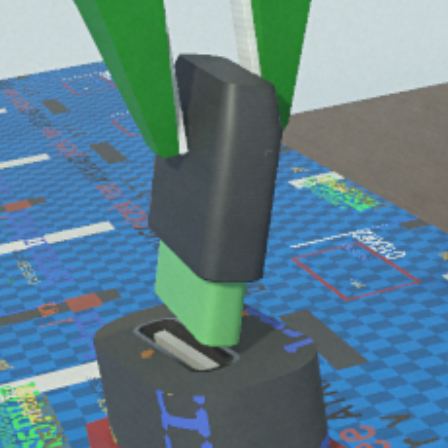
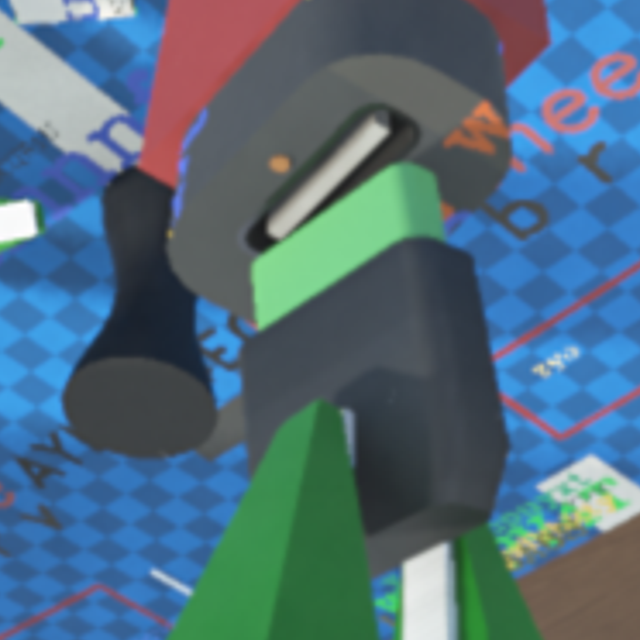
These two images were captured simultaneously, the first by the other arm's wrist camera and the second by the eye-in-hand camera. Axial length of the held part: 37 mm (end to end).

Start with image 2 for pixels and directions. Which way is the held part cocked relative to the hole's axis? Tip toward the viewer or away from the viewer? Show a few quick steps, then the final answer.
If it were straight, the held part would be seen about 42° from end-on
It's seen about 56° from end-on
Its back end leans 56 - 42 = 14° away from the viewer, so its tip points toward the viewer
Final answer: toward

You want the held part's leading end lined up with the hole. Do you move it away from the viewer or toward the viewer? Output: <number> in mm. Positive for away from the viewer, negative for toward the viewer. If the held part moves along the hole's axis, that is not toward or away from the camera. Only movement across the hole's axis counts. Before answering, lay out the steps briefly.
Image 2: tip at (340, 223), hole at (326, 188)
Image 1: tip at (194, 317), hole at (184, 343)
Let g be the gap along the axis, d the offset away from image 2's camera, and s the offset to the right in image 2
s ≈ 1.6 mm
In image 2 it looks 3.6 mm out along the axis: 0.66 g + 0.75 d - 0.01 s = 3.6
In image 1 it looks 3.6 mm out along the axis: 0.94 g - 0.2 d + 0.29 s = 3.6
Solving: g = 3.7 mm, d = 1.6 mm
Final answer: -1.6

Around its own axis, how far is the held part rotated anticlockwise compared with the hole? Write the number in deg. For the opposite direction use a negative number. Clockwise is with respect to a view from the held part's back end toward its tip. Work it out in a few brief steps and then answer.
Across its tip, its midline runs from (265, 274) to (422, 166)
Matched to the hole, that would run from (274, 277) to (413, 162)
So it's rolled about 6° clockwise
Final answer: -6

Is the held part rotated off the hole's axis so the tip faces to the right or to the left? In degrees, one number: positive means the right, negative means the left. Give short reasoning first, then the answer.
Tip at (340, 223)
30 mm back along its center line: (377, 482)
If it were straight, that would be at (335, 443)
The difference has a component of 44.2 px to the right
At about 10.98 px/mm, that's 44.2 / 10.98 = 4.0 mm
Its back end leans asin(4.0 / 30) = 8° that way, so its tip points to the left
Final answer: -8
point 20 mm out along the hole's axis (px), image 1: (162, 215)
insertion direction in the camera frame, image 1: [0.13, 0.94, 0.32]
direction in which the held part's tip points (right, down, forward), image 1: [-0.14, 0.94, 0.30]
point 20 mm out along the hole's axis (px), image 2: (321, 324)
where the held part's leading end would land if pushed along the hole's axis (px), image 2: (341, 199)
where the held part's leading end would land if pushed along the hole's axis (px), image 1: (198, 339)

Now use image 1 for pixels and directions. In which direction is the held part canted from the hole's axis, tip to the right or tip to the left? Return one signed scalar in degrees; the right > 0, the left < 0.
-15
